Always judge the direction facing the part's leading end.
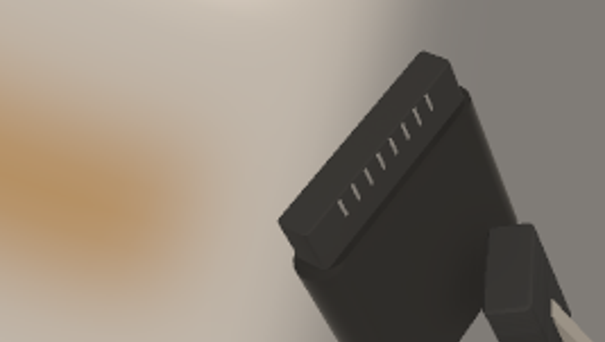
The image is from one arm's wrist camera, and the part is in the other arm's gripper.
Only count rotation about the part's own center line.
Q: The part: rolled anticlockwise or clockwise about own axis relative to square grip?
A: clockwise

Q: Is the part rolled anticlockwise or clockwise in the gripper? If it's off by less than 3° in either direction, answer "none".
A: clockwise
